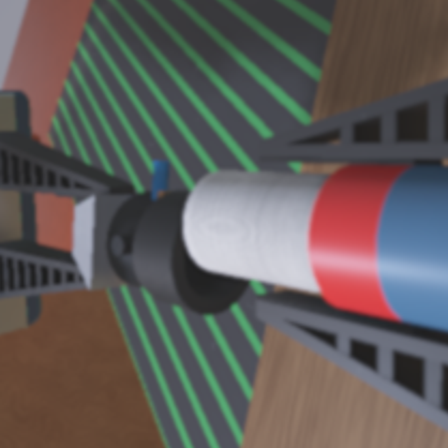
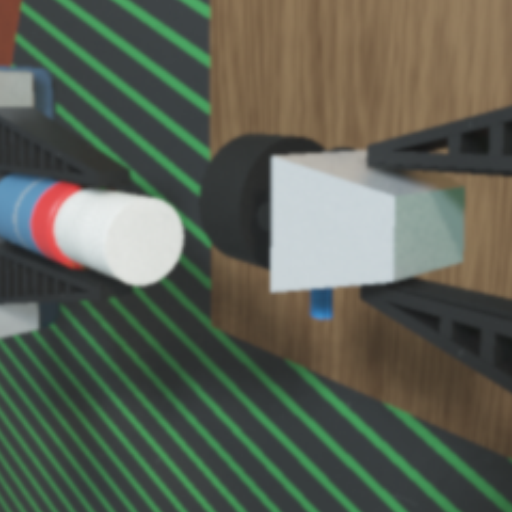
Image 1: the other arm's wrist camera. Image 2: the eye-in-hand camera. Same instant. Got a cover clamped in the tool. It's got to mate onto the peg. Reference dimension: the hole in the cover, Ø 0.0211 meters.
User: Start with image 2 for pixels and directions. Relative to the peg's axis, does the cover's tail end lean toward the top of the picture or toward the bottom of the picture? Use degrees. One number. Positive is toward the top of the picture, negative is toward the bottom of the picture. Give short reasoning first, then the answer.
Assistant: Leading end at [251, 196]
30 mm back along its center line: [350, 215]
If it were straight, that would be at [350, 210]
The difference has a component of 5.3 px toward the bottom of the picture
At about 5.38 px/mm, that's 5.3 / 5.38 = 1.0 mm
Its tail end leans asin(1.0 / 30) = 2° that way, so its leading end points toward the top of the picture
Final answer: -2

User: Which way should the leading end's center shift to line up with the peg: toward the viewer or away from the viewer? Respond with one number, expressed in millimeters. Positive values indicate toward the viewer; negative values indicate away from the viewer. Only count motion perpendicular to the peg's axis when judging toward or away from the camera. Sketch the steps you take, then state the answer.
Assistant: Image 2: leading end at [251, 196], peg at [145, 241]
Image 1: leading end at [218, 255], peg at [221, 220]
Let g be the gap along the axis, d the offset away from image 2's camera, and s the offset downward in image 2
s ≈ -14.4 mm
In image 2 it looks 19.0 mm out along the axis: 0.5 g + 0.86 d + 0.09 s = 19.0
In image 1 it looks 0.0 mm out along the axis: 0.71 g - 0.65 d + 0.28 s = 0.0
Solving: g = 17.8 mm, d = 13.2 mm
Final answer: 13.2

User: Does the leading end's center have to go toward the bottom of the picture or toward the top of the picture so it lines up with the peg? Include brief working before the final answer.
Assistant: Leading end at [251, 196], peg at [145, 241]
Gap along the axis ≈ 17.8 mm
Pushed straight on, it lands at [207, 190]
Its miss has a component of 62.3 px toward the top of the picture
Scale that way ≈ 4.31 px/mm
Offset = 62.3 / 4.31 = 14.5 mm
Final answer: Down
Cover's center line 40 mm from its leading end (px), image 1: [119, 232]
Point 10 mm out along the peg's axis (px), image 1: [187, 216]
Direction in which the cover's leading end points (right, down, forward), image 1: [0.66, 0.03, -0.75]
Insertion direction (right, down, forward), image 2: [-0.66, -0.01, 0.75]
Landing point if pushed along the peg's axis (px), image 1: [276, 265]
